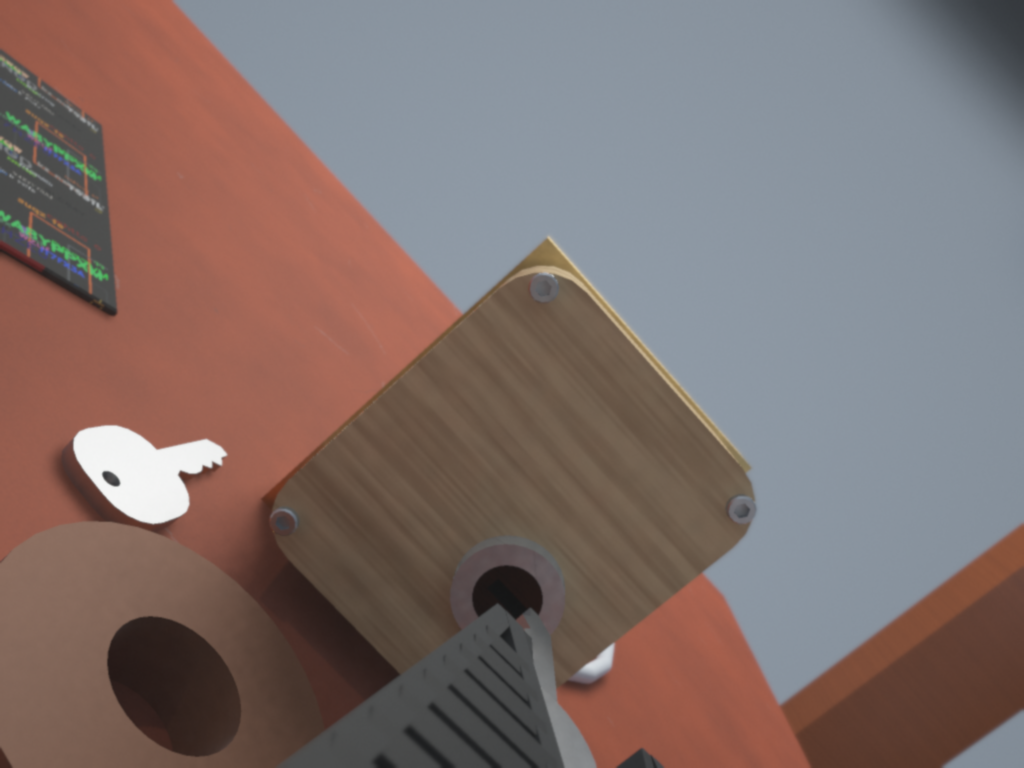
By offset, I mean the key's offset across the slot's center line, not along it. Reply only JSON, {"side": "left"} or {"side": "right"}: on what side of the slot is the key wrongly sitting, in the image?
{"side": "right"}

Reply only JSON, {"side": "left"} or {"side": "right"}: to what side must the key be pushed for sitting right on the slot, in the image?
{"side": "left"}

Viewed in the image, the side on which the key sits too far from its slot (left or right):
Right

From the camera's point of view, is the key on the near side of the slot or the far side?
The near side.

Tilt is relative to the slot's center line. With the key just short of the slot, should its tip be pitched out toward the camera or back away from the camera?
Back away from the camera

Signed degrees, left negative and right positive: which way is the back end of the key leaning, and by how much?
+4°

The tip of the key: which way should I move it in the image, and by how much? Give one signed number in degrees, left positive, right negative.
-4°
